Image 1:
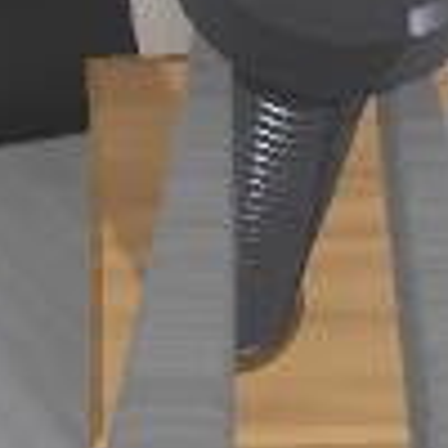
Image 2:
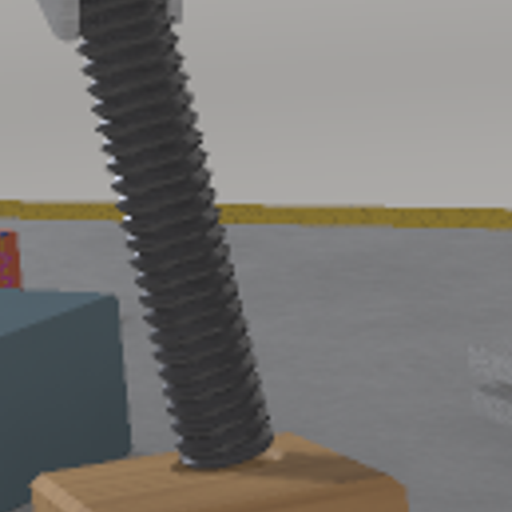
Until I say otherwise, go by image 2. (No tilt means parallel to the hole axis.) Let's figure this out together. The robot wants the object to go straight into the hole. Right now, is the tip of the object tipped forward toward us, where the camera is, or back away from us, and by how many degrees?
Back away from us, 9 degrees.
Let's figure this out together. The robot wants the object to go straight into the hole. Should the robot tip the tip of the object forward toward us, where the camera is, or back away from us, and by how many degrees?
Forward toward us, 9 degrees.
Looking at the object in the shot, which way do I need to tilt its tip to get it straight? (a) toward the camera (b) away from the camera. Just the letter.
a
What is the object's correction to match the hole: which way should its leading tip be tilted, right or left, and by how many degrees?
Left, 7 degrees
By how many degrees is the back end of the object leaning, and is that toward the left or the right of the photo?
7°, toward the left.
